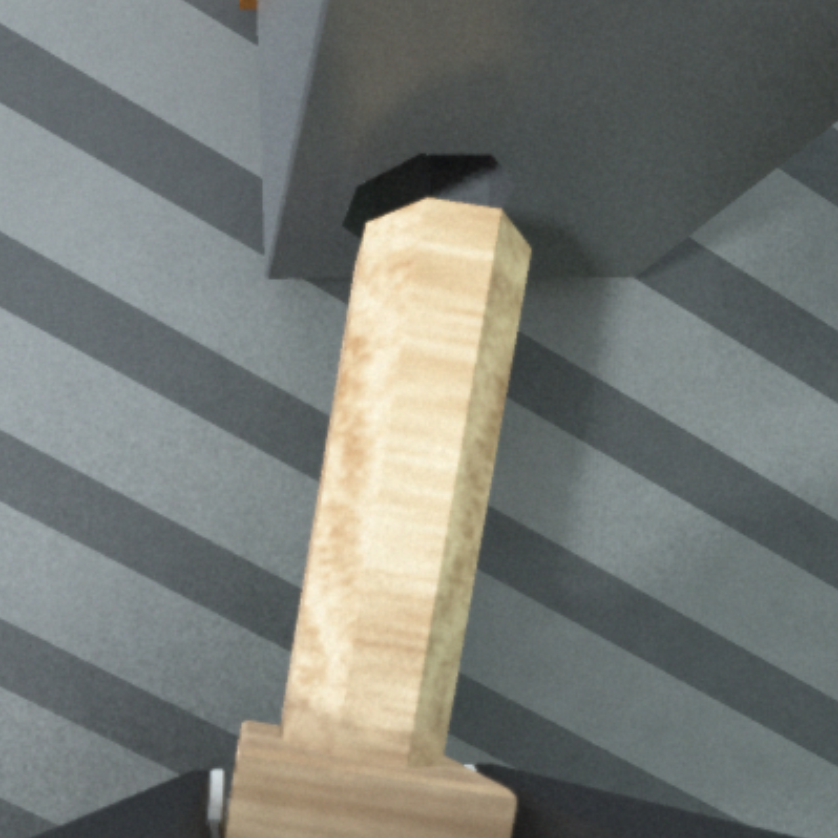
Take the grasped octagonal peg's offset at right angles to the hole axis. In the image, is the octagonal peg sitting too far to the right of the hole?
Yes
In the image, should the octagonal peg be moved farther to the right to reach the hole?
No
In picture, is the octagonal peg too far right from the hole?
Yes
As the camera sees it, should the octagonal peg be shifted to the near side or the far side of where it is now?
the far side
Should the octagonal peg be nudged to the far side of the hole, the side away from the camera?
Yes
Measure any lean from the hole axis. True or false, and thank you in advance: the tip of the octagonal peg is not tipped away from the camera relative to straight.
False
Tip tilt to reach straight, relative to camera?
6.0° toward the camera.
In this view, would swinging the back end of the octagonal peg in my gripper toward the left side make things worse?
Yes
